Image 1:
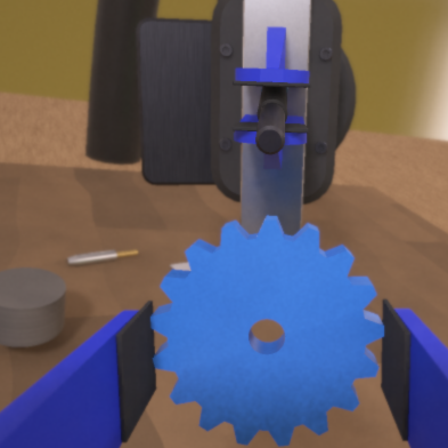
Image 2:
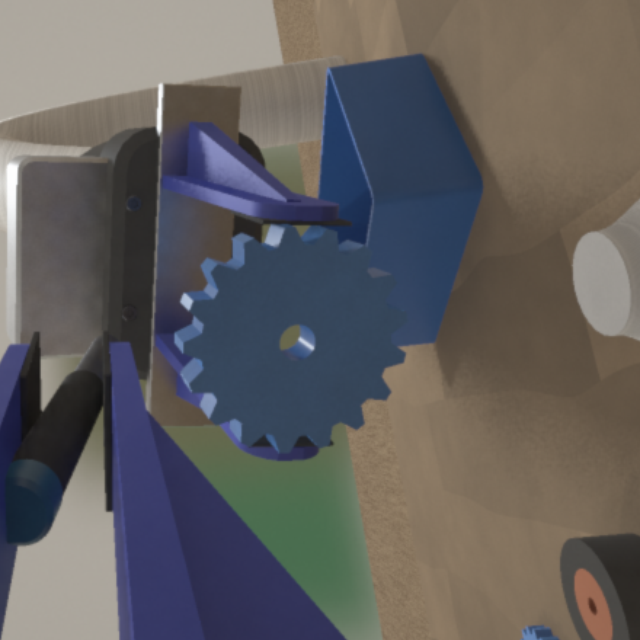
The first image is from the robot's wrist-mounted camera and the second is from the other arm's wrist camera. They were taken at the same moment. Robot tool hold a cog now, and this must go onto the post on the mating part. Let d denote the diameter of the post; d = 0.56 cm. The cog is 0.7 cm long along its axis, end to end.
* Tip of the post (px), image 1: (270, 141)
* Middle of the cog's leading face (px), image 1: (268, 325)
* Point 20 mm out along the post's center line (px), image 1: (267, 172)
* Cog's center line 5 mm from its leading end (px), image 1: (267, 333)
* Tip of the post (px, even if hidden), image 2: (107, 349)
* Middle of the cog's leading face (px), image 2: (297, 342)
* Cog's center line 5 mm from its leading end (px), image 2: (287, 335)
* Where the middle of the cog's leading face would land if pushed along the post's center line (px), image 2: (303, 358)
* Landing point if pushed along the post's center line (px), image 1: (269, 299)

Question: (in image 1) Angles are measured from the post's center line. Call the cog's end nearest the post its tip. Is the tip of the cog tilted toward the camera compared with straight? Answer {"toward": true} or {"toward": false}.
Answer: {"toward": false}

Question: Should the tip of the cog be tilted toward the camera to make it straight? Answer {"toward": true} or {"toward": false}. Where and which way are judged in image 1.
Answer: {"toward": true}

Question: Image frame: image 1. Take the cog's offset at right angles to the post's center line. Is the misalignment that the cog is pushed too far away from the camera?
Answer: Yes
